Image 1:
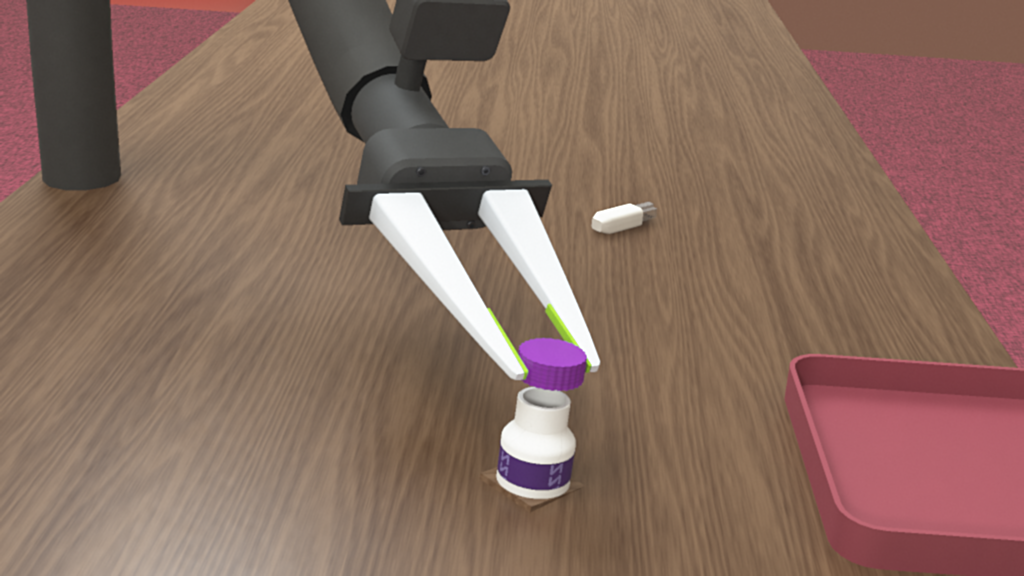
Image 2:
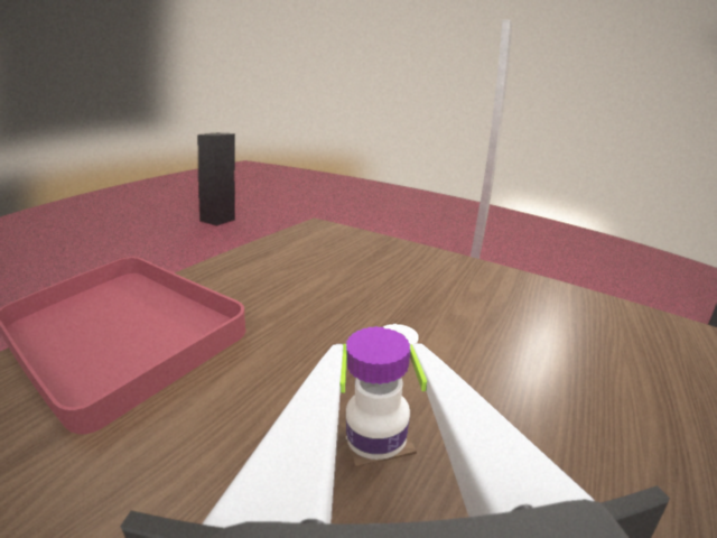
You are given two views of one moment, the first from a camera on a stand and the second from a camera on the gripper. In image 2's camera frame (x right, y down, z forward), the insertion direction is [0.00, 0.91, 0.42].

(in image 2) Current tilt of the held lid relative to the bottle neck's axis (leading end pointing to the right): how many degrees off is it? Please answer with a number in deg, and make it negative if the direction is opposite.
0
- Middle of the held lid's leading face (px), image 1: (549, 376)
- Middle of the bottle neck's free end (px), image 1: (544, 397)
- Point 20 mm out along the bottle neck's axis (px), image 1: (550, 355)
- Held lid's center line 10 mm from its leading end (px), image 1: (552, 354)
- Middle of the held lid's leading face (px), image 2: (377, 363)
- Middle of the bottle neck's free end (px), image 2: (379, 381)
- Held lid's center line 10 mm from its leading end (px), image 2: (378, 346)
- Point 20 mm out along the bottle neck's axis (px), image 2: (380, 348)
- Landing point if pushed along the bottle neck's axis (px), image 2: (377, 380)
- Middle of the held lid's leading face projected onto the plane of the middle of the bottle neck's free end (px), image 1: (546, 398)

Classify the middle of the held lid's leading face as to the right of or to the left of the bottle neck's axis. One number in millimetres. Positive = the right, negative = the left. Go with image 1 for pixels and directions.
+1.0
